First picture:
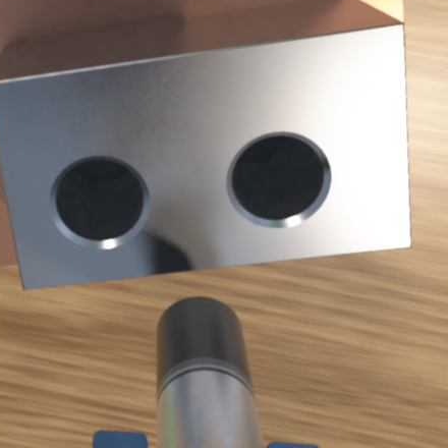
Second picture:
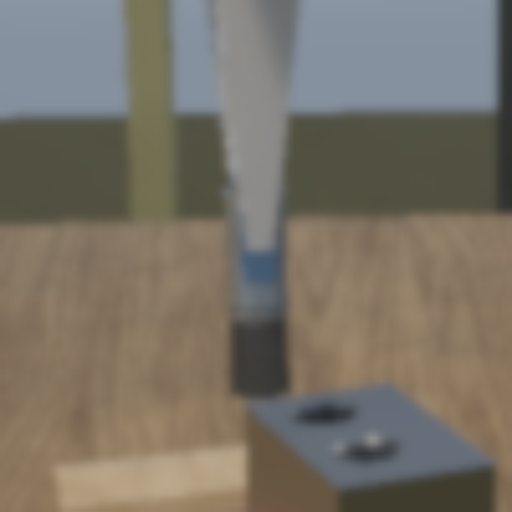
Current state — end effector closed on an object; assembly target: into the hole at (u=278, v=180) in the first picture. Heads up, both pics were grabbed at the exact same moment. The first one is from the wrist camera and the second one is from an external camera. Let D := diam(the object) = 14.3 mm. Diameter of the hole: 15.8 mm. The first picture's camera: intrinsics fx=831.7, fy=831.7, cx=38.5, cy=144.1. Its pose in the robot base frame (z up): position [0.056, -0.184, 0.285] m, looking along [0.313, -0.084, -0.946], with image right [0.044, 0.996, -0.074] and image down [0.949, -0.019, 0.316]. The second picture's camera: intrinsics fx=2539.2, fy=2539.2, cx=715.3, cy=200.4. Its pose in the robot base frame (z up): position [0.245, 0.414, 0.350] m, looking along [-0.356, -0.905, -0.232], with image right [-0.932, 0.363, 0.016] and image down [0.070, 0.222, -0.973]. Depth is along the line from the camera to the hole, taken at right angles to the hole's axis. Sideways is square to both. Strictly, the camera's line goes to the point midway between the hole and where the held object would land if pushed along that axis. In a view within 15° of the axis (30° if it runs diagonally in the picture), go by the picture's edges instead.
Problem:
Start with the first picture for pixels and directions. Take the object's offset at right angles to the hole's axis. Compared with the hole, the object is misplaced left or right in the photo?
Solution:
Left

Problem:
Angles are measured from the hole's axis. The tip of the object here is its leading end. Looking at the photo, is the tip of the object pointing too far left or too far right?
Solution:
It's pointing too far right.

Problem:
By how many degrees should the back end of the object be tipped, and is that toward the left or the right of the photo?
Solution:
3.1°, toward the right.

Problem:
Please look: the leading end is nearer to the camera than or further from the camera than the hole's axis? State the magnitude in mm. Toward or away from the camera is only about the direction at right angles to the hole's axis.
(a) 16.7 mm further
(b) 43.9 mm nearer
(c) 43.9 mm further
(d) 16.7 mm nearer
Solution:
a

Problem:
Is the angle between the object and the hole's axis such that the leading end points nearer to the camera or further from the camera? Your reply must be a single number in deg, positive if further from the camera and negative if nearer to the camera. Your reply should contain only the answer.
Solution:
1.3
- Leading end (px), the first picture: [199, 333]
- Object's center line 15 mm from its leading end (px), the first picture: [204, 385]
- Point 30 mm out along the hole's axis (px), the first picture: [321, 258]
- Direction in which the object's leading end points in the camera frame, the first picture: [0.13, -0.31, 0.94]
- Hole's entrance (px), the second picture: [368, 450]
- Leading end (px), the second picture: [261, 392]
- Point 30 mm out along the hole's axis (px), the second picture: [366, 330]
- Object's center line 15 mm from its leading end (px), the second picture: [259, 332]
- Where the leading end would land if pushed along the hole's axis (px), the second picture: [262, 441]
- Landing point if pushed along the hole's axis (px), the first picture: [191, 297]

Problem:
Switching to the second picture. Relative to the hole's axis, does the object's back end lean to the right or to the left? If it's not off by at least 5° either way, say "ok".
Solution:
ok
